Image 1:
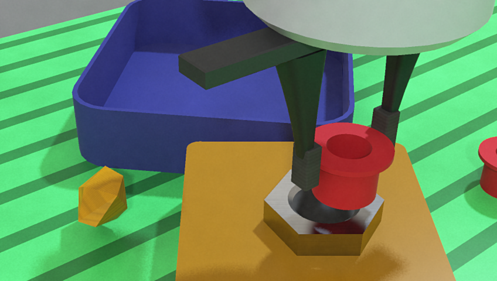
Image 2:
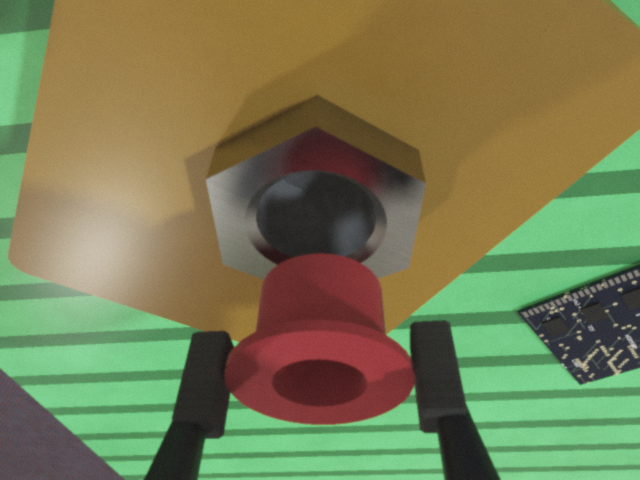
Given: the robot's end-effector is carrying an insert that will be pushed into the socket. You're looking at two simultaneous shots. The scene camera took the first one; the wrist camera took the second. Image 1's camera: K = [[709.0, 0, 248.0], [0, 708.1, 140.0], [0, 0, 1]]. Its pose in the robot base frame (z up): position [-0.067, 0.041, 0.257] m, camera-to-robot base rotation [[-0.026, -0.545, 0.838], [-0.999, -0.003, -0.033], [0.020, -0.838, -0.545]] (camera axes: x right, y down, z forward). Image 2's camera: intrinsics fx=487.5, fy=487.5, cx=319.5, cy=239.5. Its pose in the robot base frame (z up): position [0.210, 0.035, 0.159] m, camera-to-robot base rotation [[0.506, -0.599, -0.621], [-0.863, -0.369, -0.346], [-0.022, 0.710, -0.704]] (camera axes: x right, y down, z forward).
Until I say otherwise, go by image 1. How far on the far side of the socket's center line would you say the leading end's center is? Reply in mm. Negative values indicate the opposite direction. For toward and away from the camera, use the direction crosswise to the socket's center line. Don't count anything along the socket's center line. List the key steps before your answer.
Image 1: leading end at (343, 189), socket at (324, 199)
Image 2: leading end at (321, 294), socket at (315, 227)
Let g be the gap along the axis, d the offset away from image 1's camera, and s the offset to the right in image 1
s ≈ 6.9 mm
In image 1 it looks 4.5 mm out along the axis: 0.79 g + 0.61 d - 0.01 s = 4.5
In image 2 it looks 13.3 mm out along the axis: 0.69 g - 0.56 d + 0.46 s = 13.3
Solving: g = 10.1 mm, d = -5.6 mm
Final answer: -5.6

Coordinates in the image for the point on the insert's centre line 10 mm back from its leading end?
(346, 167)

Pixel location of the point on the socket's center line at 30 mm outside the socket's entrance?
(330, 134)

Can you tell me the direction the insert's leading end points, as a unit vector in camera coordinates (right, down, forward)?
[-0.02, 0.84, 0.55]

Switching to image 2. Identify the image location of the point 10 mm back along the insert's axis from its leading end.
(320, 337)

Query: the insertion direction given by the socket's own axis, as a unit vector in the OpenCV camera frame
[0.02, -0.71, 0.70]

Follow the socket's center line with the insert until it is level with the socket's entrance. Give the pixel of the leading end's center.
(322, 257)

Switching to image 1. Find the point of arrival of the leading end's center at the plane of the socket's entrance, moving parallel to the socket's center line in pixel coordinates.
(341, 211)
